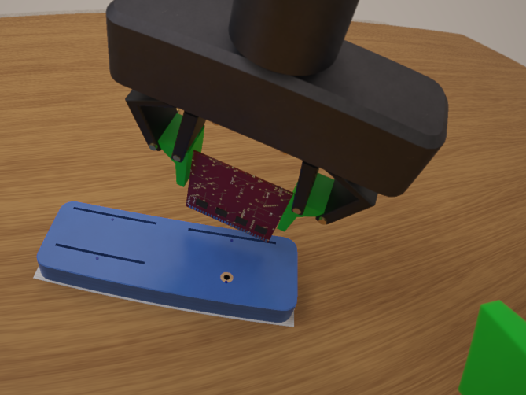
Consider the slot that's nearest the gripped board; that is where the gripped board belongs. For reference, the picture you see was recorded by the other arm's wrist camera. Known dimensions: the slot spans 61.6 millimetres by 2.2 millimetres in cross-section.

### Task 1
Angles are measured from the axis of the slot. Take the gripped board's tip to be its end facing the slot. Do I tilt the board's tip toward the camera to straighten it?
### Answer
Yes.
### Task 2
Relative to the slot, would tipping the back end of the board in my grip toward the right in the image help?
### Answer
No
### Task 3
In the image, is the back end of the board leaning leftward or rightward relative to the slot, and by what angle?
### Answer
Rightward, 3°
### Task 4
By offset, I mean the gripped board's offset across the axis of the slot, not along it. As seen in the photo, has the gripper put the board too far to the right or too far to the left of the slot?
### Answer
It has put it too far to the left.
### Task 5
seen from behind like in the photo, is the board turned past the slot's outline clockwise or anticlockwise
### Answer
clockwise
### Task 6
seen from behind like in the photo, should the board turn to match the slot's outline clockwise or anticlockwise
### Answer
anticlockwise
